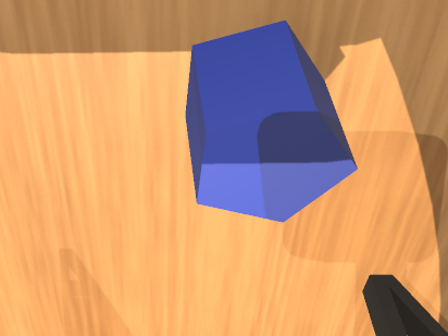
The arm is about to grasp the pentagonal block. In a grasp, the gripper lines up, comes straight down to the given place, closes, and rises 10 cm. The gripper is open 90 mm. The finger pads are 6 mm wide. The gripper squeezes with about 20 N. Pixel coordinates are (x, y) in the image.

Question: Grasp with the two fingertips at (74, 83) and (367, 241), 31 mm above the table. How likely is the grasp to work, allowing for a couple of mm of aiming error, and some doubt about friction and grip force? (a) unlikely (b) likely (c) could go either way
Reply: c
